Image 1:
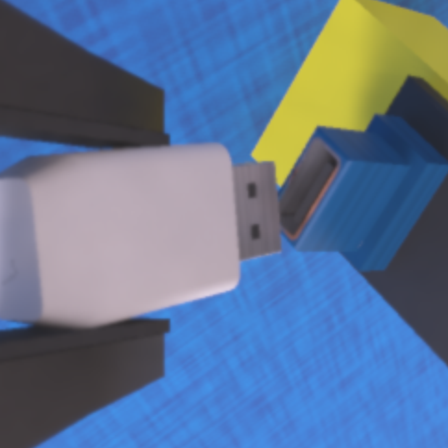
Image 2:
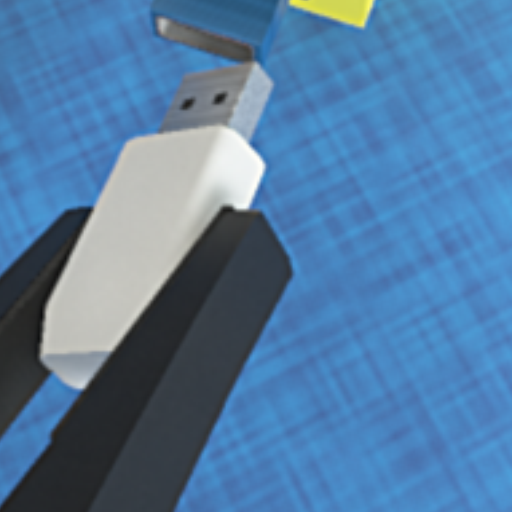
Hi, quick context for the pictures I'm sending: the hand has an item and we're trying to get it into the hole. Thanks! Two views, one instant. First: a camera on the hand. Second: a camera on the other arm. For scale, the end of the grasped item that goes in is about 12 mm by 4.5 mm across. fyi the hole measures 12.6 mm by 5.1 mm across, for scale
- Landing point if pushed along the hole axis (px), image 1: (282, 207)
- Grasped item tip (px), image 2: (229, 78)
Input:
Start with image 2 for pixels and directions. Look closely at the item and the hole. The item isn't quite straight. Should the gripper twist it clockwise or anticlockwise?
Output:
clockwise
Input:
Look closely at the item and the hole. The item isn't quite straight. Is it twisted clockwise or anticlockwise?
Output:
anticlockwise
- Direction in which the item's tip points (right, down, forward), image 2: [0.28, -0.68, 0.68]
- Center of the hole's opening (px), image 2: (205, 40)
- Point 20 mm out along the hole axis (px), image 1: (189, 182)
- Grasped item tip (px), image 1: (265, 206)
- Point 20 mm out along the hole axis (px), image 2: (146, 179)
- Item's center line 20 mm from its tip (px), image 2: (172, 205)
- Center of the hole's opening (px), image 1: (305, 188)
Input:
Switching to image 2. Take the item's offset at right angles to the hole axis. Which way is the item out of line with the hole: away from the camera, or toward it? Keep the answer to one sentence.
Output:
It is out of line away from the camera.
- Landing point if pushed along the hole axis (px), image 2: (237, 57)
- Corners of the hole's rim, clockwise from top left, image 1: (316, 139), (339, 162), (293, 238), (271, 214)
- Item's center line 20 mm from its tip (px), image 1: (163, 224)
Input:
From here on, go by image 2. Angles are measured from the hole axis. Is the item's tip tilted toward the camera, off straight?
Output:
No.
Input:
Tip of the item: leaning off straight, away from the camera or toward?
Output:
Away
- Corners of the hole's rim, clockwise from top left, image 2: (158, 17), (251, 47), (251, 64), (160, 34)
